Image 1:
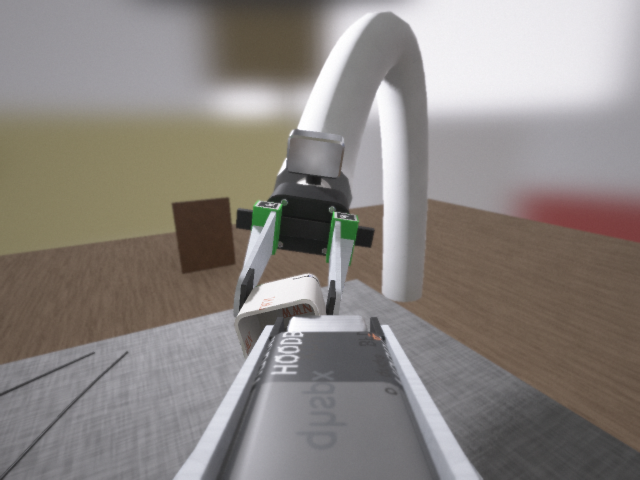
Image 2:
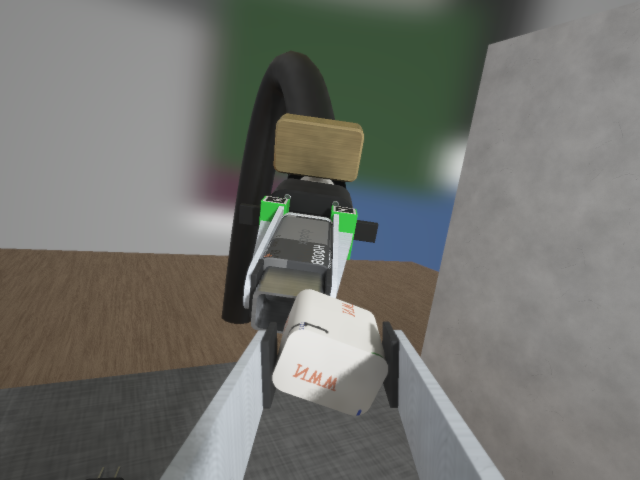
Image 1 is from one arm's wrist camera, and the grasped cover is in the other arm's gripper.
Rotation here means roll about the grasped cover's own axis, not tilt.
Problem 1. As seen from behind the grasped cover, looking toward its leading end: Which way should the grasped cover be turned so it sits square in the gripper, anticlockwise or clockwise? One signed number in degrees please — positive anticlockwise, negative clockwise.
23

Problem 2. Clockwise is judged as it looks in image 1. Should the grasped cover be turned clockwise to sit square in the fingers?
Yes

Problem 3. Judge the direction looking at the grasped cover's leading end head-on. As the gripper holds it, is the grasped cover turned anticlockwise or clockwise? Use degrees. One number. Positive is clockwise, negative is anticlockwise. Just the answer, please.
-23

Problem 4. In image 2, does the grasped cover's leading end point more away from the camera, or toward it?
Away

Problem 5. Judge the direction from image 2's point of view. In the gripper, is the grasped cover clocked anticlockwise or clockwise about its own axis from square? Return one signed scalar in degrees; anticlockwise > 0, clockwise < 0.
-23
